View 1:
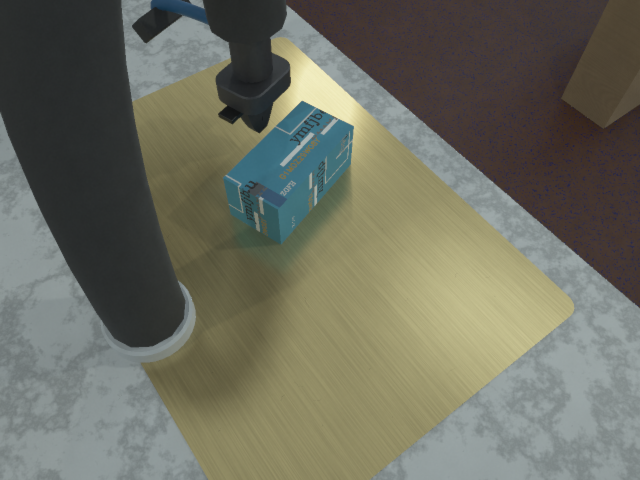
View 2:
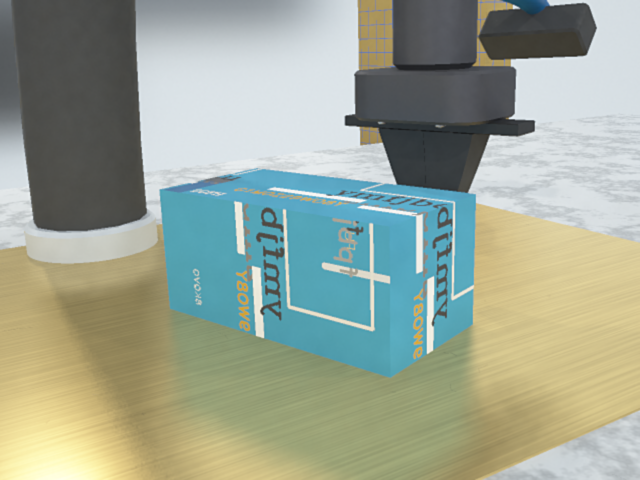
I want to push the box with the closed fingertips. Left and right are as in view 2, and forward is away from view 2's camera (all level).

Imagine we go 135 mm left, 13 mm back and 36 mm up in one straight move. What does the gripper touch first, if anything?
The box
